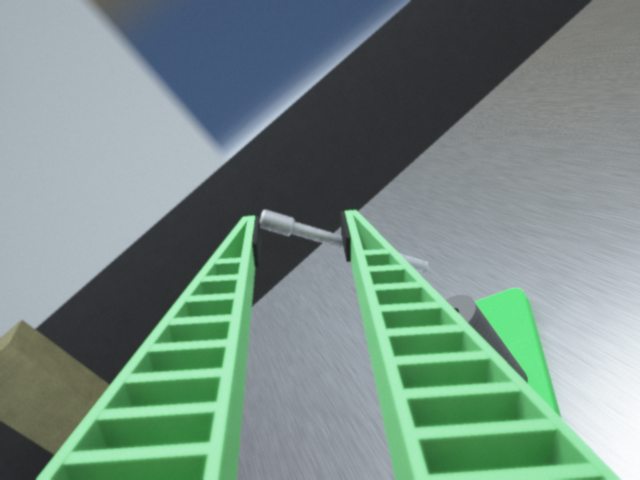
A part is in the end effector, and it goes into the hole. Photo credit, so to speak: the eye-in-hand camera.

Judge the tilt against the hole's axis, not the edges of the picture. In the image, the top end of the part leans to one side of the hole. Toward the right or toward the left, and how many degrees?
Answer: Toward the left, 34°
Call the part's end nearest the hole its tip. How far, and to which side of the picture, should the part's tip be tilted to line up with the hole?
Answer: 34° to the left
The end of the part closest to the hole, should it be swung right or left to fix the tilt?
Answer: It should be swung left.
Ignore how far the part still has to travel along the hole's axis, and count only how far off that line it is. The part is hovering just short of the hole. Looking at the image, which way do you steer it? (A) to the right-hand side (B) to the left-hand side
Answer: B
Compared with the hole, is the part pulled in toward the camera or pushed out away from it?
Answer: Pulled in
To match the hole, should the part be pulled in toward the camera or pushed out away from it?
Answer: Pushed out
